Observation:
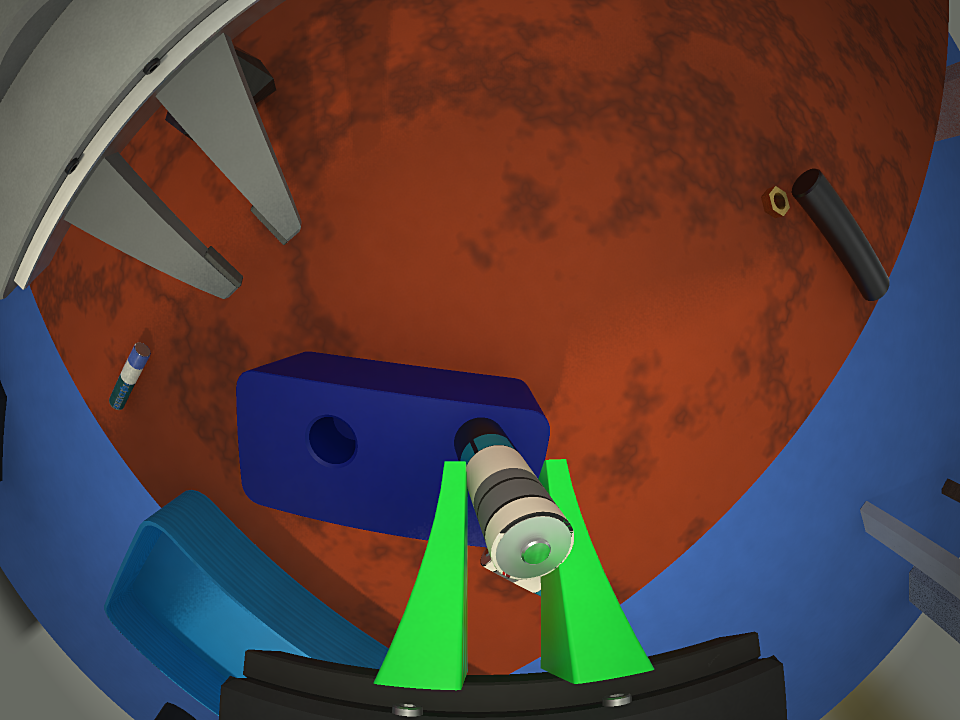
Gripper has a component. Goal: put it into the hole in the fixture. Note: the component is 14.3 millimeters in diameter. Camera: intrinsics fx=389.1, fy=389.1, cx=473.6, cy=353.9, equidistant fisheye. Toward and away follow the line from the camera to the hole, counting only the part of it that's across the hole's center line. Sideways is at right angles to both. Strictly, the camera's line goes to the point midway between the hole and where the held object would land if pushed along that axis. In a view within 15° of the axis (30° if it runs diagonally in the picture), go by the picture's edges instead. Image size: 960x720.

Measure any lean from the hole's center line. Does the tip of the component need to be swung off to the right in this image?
Yes.

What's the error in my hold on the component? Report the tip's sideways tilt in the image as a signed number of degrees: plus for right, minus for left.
-9°

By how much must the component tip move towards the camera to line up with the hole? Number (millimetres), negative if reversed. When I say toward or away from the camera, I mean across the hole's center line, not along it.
-23
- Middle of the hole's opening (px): [330, 442]
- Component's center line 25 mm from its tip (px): [499, 482]
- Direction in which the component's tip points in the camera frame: [-0.17, -0.15, 0.97]
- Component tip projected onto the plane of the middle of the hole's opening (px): [479, 438]
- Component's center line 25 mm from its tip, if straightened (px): [479, 481]
